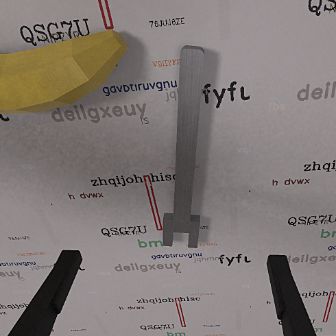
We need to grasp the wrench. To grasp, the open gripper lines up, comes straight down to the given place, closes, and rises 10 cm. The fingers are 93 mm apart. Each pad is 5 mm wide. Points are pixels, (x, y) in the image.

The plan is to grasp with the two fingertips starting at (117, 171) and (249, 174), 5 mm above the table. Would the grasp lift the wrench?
Yes.
